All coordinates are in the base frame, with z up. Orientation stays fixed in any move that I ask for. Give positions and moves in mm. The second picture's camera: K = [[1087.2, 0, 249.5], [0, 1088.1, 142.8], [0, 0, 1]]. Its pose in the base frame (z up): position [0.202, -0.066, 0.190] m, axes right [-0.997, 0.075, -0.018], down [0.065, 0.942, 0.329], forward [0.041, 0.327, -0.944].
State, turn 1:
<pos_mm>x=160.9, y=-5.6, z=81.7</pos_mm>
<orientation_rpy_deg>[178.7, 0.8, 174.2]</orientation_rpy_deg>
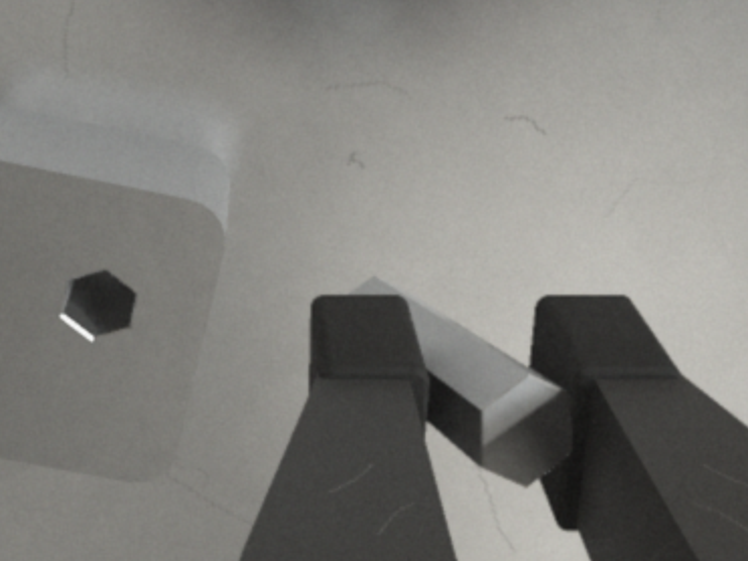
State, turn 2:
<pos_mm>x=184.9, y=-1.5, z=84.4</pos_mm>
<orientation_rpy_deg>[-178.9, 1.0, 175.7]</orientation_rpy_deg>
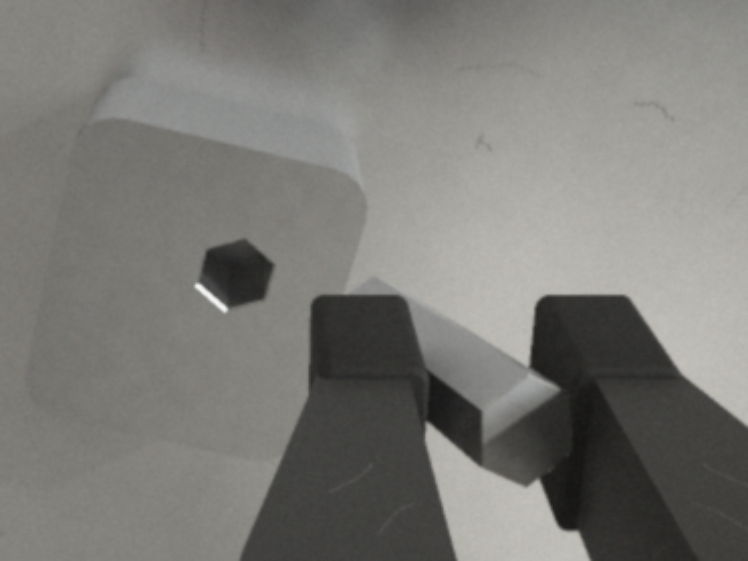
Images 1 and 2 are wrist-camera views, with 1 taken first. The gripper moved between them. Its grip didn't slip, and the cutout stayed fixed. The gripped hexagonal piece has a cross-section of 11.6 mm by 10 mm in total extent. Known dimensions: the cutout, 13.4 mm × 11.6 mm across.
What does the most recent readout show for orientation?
[-178.9, 1.0, 175.7]
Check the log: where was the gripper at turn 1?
x=160.9, y=-5.6, z=81.7
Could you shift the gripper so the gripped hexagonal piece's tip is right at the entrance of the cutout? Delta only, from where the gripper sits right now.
x=20.1, y=12.8, z=-41.2
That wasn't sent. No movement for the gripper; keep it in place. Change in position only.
x=0.0, y=0.0, z=0.0
